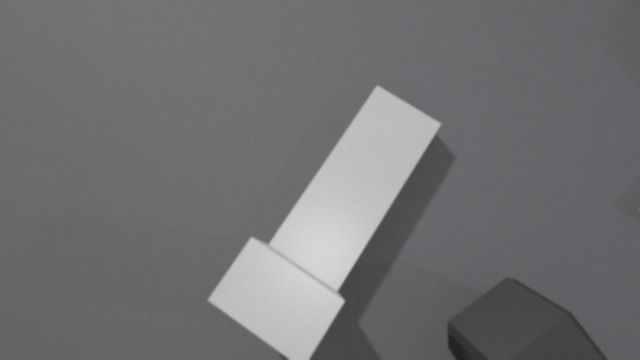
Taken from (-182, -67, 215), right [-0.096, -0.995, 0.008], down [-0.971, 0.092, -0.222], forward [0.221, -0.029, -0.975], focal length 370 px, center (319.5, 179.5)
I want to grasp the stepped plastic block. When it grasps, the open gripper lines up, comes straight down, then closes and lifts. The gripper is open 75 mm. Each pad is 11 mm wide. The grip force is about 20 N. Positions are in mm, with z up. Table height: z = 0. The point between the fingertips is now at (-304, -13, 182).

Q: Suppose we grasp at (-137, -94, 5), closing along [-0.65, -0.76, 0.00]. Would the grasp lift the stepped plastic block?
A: Yes.
